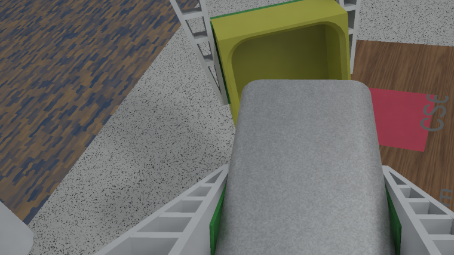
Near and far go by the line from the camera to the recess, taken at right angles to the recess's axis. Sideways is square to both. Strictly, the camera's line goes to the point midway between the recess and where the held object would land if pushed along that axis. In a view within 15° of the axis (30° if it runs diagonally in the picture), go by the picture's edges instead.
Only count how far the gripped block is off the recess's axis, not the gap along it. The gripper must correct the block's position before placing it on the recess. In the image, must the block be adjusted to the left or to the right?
To the right

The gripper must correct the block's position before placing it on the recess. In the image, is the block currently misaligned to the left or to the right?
To the left

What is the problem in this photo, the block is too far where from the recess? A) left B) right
A

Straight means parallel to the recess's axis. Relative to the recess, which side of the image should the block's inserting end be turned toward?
Left

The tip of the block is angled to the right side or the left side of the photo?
It is angled to the right side.

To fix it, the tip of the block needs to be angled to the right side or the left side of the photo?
It needs to be angled to the left side.

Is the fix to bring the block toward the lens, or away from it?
Away from the lens, 3.2 mm.

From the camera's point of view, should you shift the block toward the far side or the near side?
The far side

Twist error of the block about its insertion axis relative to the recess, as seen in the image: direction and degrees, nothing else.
clockwise 4°

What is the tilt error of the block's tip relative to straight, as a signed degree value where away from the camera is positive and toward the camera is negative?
-3°

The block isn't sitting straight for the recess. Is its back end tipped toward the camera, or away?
Away
